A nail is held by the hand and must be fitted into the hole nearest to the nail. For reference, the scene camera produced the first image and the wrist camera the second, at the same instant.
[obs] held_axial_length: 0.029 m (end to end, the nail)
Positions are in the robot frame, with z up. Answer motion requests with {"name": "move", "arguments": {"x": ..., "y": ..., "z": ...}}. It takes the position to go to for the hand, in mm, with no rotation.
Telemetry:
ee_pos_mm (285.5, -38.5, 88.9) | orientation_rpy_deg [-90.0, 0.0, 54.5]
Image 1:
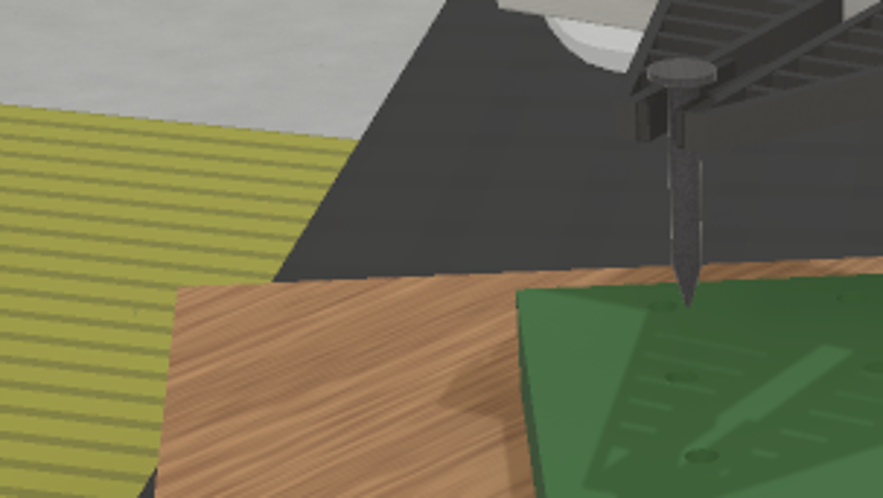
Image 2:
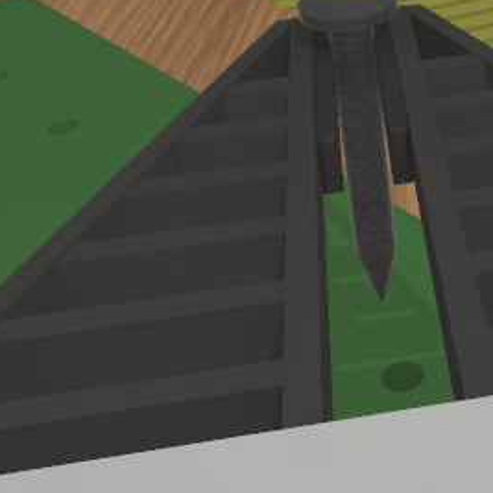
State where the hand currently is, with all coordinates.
(285.5, -38.5, 88.9)
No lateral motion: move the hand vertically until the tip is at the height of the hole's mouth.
{"name": "move", "arguments": {"x": 285.5, "y": -38.5, "z": 79.7}}
